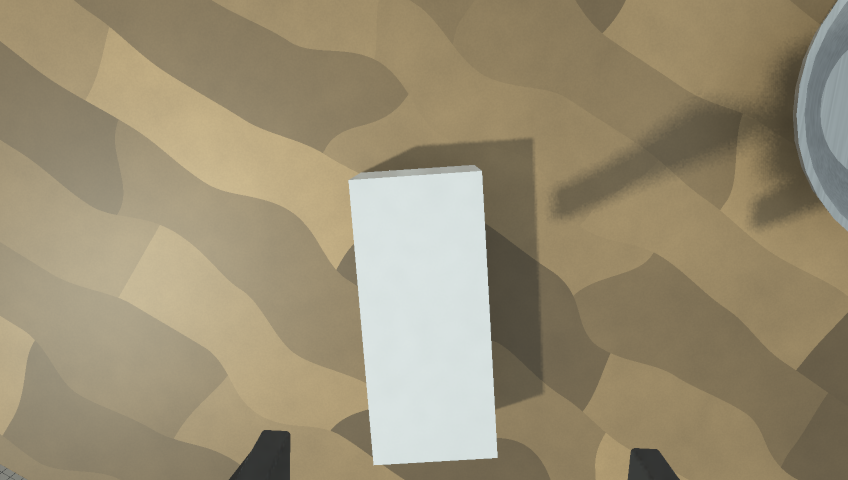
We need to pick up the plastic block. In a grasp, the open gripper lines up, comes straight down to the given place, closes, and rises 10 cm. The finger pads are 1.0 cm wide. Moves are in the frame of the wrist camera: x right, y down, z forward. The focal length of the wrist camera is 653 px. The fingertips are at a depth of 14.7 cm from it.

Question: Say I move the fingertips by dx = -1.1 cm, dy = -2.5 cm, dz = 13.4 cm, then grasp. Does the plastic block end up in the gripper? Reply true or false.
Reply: true

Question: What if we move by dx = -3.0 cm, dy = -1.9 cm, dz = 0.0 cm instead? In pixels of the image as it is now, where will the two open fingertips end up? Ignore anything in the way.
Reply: (155, 373) and (492, 390)
